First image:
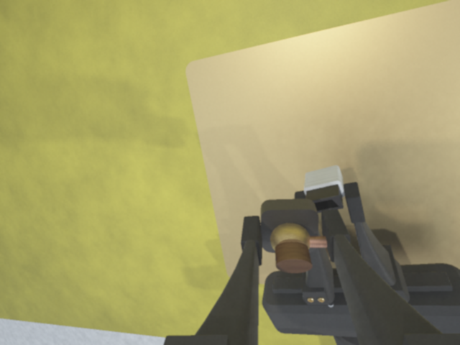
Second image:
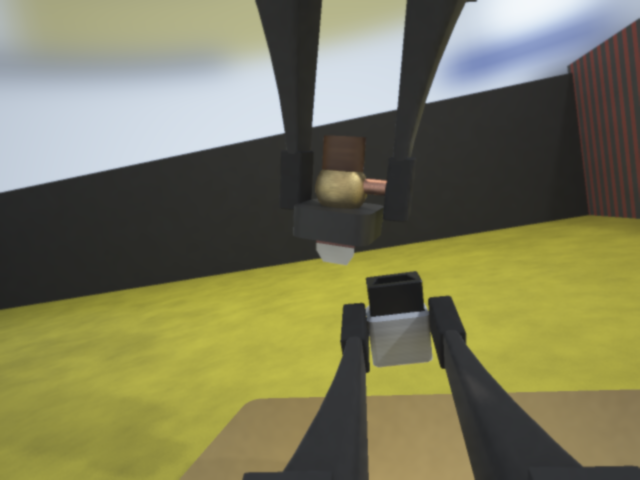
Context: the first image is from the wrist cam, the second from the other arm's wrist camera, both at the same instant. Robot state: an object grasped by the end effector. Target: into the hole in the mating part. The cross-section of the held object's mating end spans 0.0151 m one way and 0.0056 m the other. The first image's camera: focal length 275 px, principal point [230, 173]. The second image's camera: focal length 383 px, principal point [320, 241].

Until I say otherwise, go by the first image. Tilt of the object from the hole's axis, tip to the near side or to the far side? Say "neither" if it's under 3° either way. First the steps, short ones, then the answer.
Tip at [286, 209]
30 mm back along its center line: [290, 241]
If it were straight, that would be at [280, 246]
The difference has a component of 5.5 px to the near side
At about 1.44 px/mm, that's 5.5 / 1.44 = 3.8 mm
Its back end leans asin(3.8 / 30) = 7° that way, so its tip points to the far side
=> far side
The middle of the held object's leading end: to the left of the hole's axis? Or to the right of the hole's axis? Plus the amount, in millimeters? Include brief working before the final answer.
Tip at [286, 209], hole at [324, 205]
Gap along the axis ≈ 6.9 mm
Pushed straight in, it lands at [287, 203]
Its miss has a component of 36.9 px left
Scale that way ≈ 1.71 px/mm
Offset = 36.9 / 1.71 = 21.6 mm
=> left, 21.6 mm
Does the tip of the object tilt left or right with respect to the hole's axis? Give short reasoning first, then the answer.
Tip at [286, 209]
30 mm back along its center line: [290, 241]
If it were straight, that would be at [280, 246]
The difference has a component of 10.2 px right
At about 2.03 px/mm, that's 10.2 / 2.03 = 5.0 mm
Its back end leans asin(5.0 / 30) = 10° that way, so its tip points left
=> left
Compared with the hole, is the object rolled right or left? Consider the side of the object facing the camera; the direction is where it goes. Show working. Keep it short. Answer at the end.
Across its tip, its midline runs from [278, 210] to [294, 209]
Matched to the hole, that would run from [278, 212] to [293, 207]
So it's rolled about 20° right
=> right
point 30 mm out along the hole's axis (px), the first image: [324, 241]
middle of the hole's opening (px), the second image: [392, 278]
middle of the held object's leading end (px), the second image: [336, 262]
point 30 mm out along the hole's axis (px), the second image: [384, 200]
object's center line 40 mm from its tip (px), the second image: [343, 157]
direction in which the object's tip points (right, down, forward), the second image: [-0.05, 0.97, 0.25]
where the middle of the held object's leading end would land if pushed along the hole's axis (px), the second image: [338, 278]
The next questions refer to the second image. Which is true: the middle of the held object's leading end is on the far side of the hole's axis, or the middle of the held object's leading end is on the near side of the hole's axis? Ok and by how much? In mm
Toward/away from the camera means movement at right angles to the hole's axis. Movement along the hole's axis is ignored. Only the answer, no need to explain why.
far side, 6.6 mm
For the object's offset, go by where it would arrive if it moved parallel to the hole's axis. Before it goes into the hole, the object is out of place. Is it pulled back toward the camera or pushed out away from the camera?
Pushed out
